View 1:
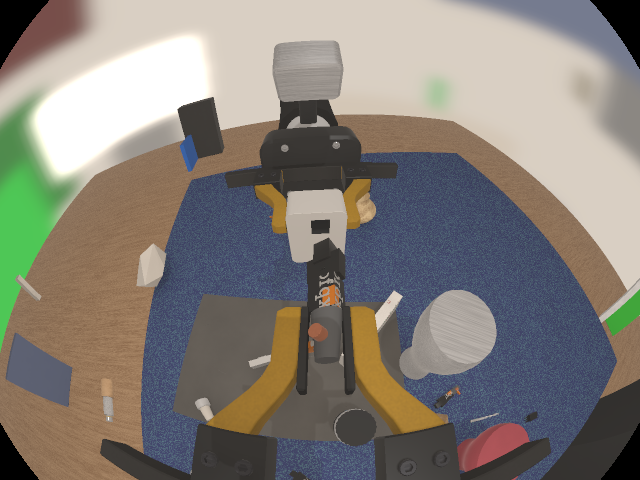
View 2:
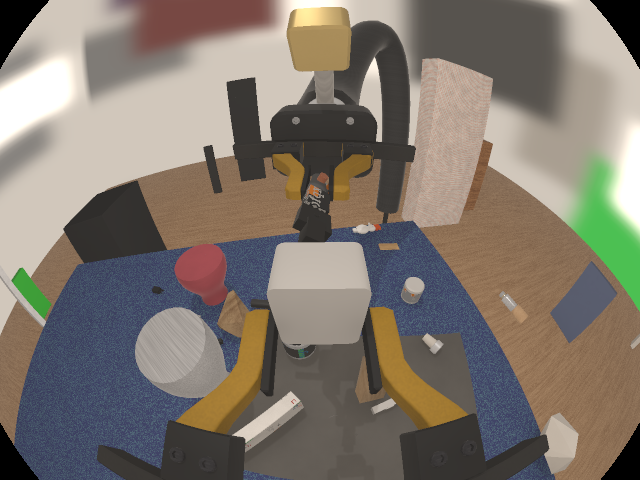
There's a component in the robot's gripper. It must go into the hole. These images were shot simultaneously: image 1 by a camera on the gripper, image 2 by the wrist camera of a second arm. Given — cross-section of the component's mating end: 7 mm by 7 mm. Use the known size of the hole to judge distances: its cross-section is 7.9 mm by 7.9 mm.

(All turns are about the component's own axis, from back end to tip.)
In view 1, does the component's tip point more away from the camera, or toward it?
Away
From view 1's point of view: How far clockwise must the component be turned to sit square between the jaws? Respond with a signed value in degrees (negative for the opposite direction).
31
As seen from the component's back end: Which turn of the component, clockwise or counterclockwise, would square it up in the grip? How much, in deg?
31° clockwise
